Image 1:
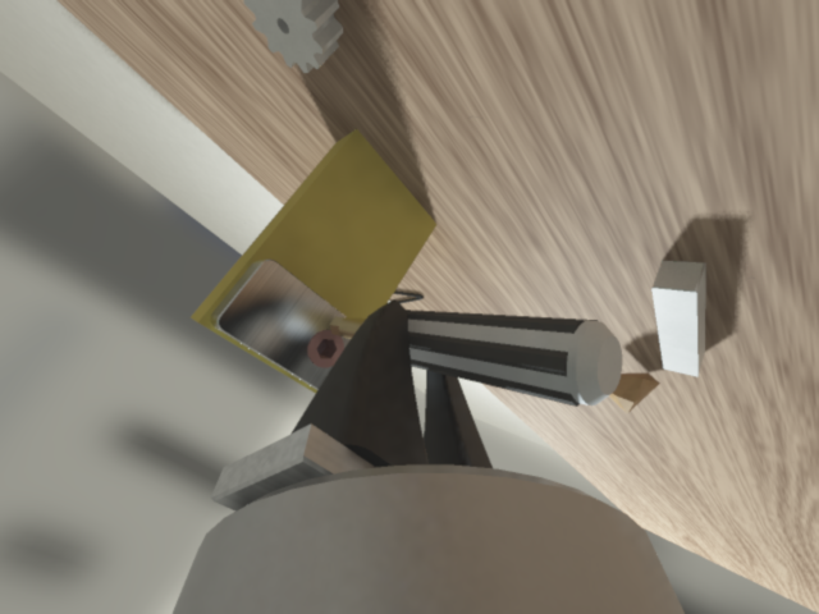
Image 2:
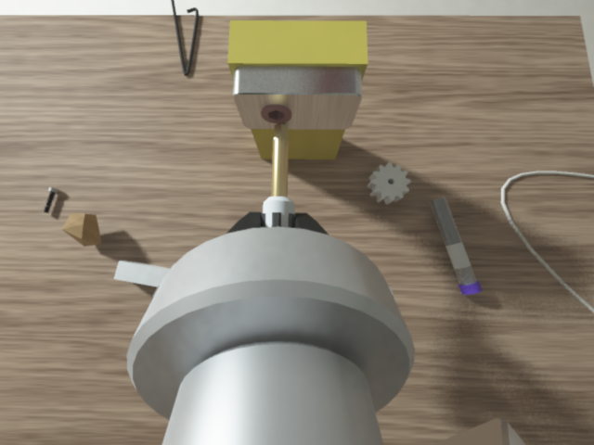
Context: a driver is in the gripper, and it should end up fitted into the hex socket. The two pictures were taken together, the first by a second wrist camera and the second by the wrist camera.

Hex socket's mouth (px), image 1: (327, 348)
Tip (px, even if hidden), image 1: (337, 326)
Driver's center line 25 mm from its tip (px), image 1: (365, 330)
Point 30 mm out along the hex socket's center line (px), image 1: (358, 360)
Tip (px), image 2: (281, 126)
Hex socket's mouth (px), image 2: (276, 115)
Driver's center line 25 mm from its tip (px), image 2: (280, 164)
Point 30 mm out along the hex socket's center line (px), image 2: (275, 163)
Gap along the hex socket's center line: 0.4 mm
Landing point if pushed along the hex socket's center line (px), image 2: (281, 125)
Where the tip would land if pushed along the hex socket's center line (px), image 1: (337, 326)
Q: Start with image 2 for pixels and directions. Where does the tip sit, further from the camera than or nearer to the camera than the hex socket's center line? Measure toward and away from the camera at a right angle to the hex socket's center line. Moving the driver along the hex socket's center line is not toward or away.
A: Further
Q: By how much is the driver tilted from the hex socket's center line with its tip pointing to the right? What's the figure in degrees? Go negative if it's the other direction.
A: 0
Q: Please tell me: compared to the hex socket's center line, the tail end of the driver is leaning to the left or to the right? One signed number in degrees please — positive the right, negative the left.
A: 0
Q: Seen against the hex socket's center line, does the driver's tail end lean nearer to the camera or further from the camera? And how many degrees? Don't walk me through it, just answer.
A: 3° further
